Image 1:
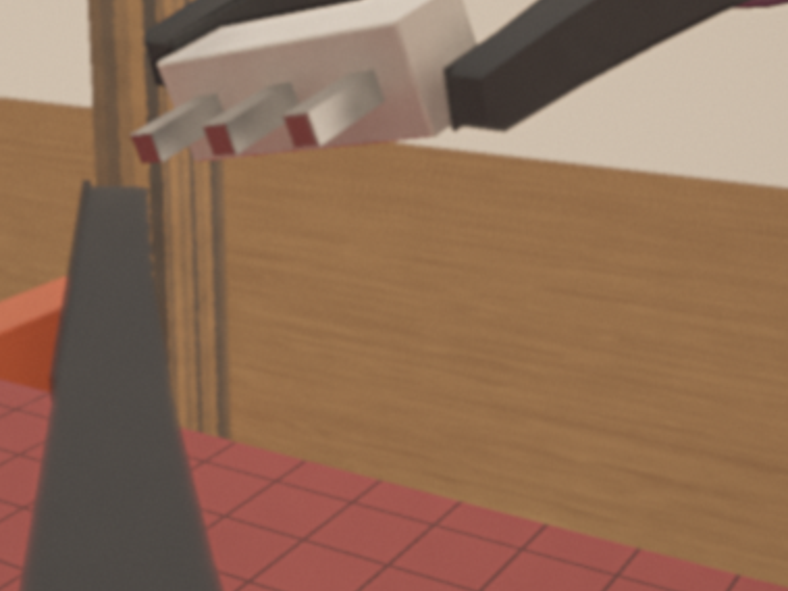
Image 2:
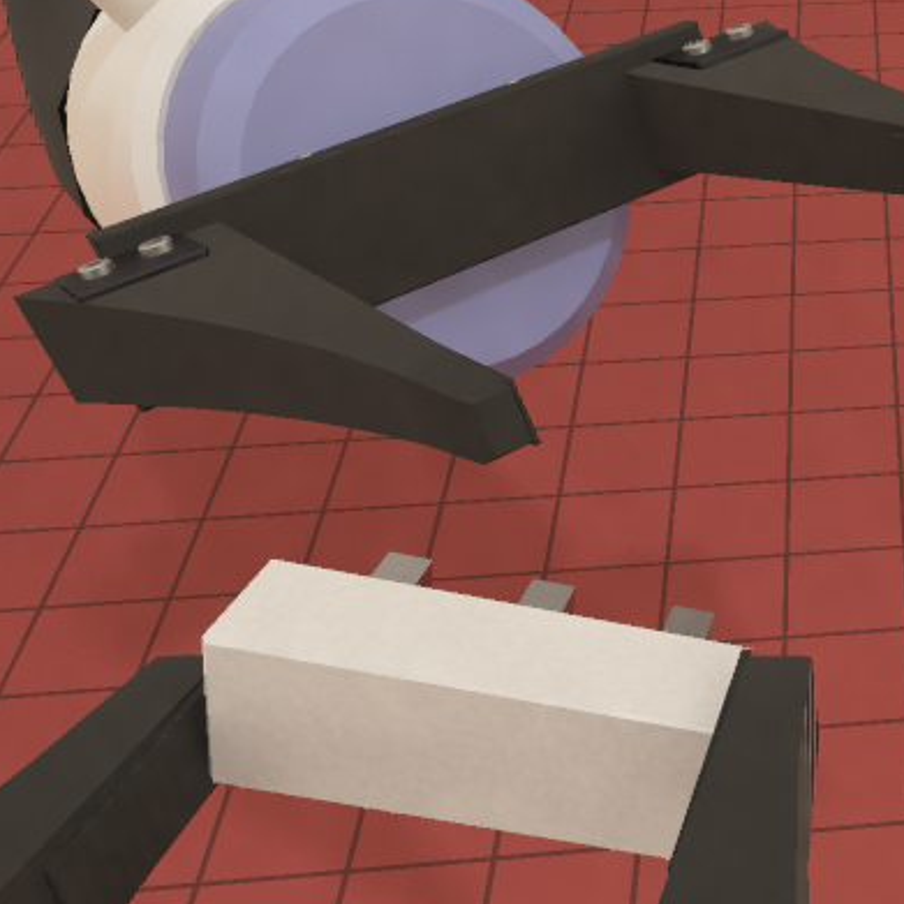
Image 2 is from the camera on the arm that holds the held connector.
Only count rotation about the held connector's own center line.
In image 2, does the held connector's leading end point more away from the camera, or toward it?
away

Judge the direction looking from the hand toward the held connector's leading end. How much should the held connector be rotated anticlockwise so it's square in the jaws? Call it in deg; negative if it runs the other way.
13

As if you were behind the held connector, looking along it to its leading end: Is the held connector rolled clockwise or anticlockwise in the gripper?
clockwise

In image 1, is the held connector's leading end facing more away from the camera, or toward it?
toward
